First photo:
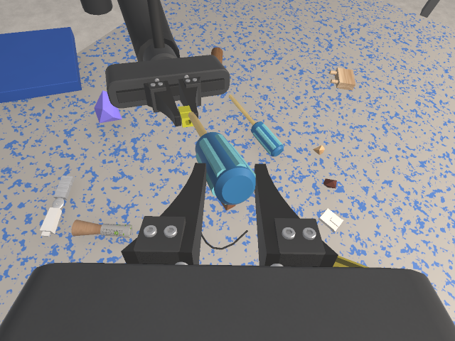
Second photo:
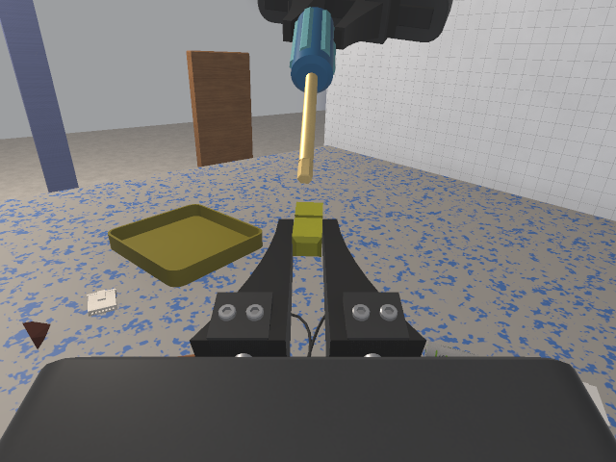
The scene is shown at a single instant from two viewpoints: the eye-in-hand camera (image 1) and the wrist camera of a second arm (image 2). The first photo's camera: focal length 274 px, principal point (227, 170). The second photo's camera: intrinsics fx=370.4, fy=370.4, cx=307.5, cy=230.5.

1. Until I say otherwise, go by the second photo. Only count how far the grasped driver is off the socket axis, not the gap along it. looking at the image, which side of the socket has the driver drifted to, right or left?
left
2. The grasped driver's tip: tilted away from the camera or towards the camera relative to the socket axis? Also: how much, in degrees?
away, 14 degrees
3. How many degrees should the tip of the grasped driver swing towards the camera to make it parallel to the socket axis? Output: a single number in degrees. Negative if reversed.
14
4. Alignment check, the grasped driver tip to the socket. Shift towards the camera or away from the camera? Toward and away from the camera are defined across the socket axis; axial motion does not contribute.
away
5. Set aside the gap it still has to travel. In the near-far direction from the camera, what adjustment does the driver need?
Move it farther from the camera.
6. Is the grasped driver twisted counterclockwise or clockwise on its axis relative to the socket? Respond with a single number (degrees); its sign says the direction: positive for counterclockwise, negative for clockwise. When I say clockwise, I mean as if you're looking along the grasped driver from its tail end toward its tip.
2
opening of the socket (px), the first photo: (188, 122)
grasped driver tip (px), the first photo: (191, 114)
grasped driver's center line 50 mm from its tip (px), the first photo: (203, 133)
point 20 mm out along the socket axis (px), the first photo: (192, 134)
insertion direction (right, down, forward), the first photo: [-0.29, -0.67, 0.69]
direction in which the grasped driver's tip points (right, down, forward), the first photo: [-0.29, -0.47, 0.83]
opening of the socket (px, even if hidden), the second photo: (309, 212)
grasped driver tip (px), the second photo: (304, 179)
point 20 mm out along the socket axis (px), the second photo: (311, 186)
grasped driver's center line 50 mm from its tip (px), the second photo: (309, 106)
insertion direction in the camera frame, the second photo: [-0.05, 0.65, -0.76]
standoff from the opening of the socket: 6.7 mm
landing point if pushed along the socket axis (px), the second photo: (303, 188)
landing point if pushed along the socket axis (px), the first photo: (189, 111)
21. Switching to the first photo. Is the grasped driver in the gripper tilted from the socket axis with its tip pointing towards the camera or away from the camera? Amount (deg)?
away, 14 degrees
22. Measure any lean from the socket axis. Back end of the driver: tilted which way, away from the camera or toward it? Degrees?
Toward the camera, 14°
